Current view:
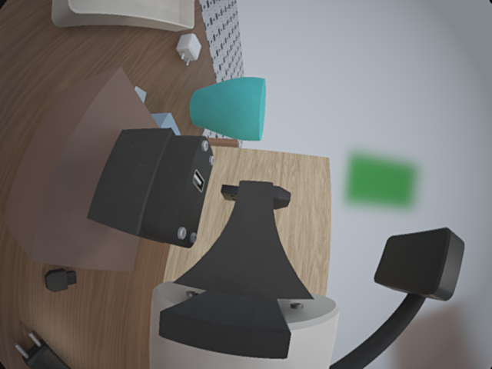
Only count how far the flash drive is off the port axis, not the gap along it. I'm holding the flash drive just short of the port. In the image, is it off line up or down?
down

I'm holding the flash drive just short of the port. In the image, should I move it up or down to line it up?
up

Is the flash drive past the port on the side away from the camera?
Yes

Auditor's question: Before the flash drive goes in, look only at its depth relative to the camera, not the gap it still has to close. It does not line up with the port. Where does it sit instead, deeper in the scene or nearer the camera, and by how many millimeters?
Deeper in the scene, 13 mm

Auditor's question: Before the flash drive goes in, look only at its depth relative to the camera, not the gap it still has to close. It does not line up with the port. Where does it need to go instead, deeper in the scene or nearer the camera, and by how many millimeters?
Nearer the camera, 13 mm
